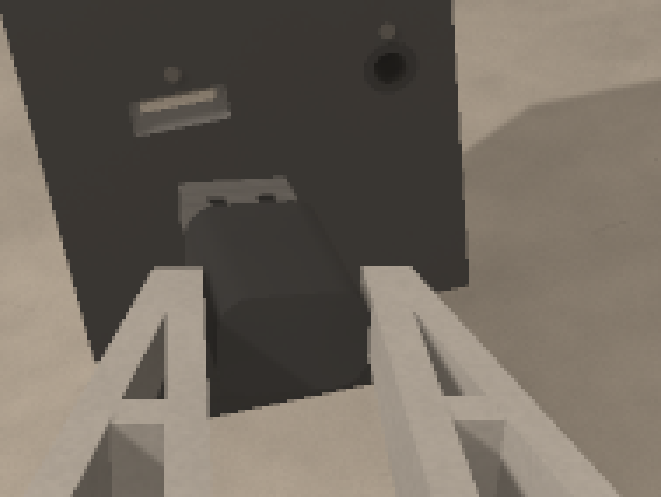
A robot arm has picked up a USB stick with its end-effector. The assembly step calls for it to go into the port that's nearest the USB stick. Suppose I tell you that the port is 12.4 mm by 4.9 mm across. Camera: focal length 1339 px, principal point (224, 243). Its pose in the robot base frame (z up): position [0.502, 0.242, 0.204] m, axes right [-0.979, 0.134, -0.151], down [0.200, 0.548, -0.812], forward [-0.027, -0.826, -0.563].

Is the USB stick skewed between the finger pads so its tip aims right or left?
left
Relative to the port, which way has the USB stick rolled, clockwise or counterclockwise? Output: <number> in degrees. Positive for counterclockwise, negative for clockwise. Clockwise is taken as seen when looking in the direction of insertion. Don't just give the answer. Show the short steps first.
Across its tip, its midline runs from (179, 201) to (285, 194)
Matched to the port, that would run from (179, 209) to (284, 185)
So it's rolled about 10° clockwise
Answer: -10
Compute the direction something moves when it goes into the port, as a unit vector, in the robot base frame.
[0.00, -1.00, 0.00]
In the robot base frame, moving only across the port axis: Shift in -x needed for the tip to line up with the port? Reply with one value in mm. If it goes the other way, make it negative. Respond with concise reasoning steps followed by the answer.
Move right ≈ -3.6 mm, along [-1.00, 0.00, 0.05]
Move away from the camera ≈ 0.4 mm, along [-0.05, 0.00, -1.00]
x: -3.6 × -1.0 + 0.4 × -0.05 = 3.6 mm
Answer: -3.6
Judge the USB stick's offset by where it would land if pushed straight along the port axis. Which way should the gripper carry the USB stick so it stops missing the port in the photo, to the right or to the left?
It should carry it to the left.
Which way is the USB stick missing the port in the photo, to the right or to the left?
It's missing it to the right.
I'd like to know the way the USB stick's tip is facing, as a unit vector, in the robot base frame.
[0.05, -0.99, -0.12]
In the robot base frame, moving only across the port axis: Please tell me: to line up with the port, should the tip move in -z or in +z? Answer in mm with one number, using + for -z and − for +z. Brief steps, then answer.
Move right ≈ -3.6 mm, along [-1.00, 0.00, 0.05]
Move away from the camera ≈ 0.4 mm, along [-0.05, 0.00, -1.00]
z: -3.6 × 0.05 + 0.4 × -1.0 = -0.6 mm
Answer: 0.6
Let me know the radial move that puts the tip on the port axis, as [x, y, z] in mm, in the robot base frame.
[3.5, 0.0, -0.6]
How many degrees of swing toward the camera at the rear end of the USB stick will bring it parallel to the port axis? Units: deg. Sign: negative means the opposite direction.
-7
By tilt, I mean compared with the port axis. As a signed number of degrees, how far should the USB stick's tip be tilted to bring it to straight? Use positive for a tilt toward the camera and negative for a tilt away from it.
+7°
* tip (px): (232, 197)
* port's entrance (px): (179, 110)
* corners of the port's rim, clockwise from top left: (127, 103), (225, 83), (230, 117), (135, 136)
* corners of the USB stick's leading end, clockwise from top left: (178, 182), (285, 175), (284, 212), (179, 219)
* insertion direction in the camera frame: [-0.13, -0.55, 0.83]
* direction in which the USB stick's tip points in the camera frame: [-0.16, -0.43, 0.89]
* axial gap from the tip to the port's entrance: 23.5 mm
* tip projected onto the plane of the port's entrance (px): (206, 100)
